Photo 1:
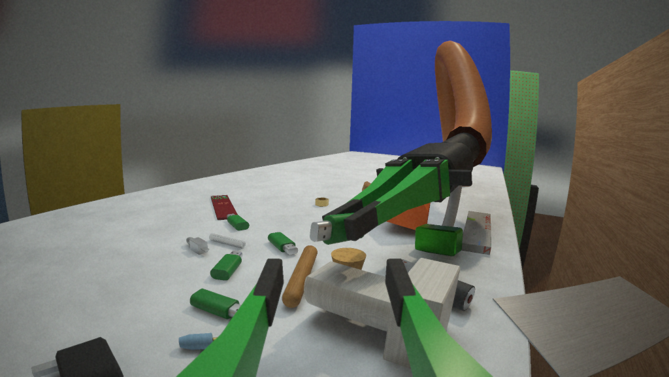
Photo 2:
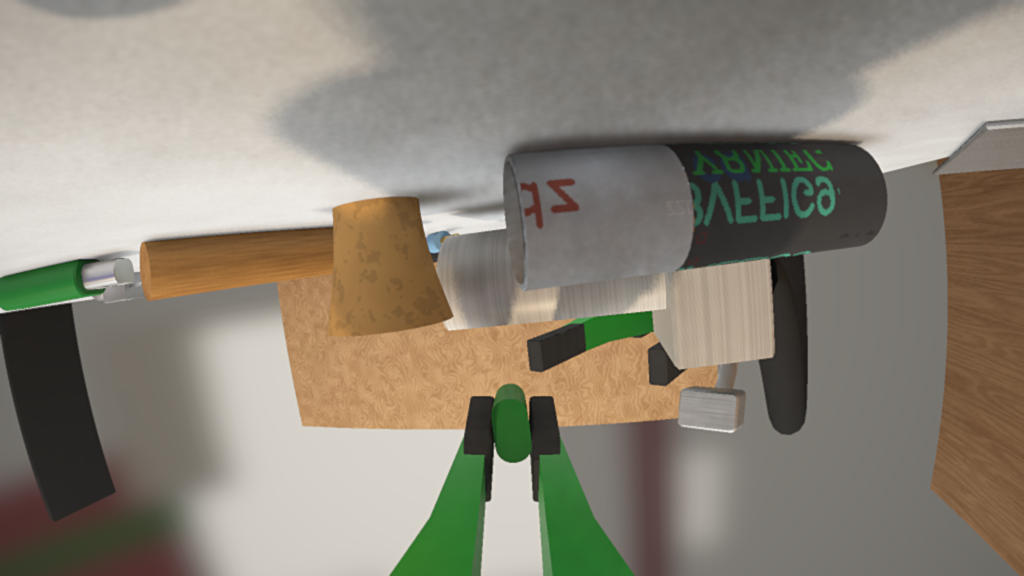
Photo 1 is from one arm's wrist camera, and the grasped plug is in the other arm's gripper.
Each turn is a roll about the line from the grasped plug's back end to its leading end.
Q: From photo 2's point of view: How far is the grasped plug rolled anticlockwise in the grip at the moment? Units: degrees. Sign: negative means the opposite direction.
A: 7
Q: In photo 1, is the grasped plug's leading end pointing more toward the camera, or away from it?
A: Toward
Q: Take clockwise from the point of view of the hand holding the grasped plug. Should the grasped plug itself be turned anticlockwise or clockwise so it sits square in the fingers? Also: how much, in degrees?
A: 7° clockwise
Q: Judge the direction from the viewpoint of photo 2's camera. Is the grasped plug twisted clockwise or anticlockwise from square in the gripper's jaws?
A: Anticlockwise
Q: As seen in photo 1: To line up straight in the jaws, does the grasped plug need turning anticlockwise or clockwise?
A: Anticlockwise
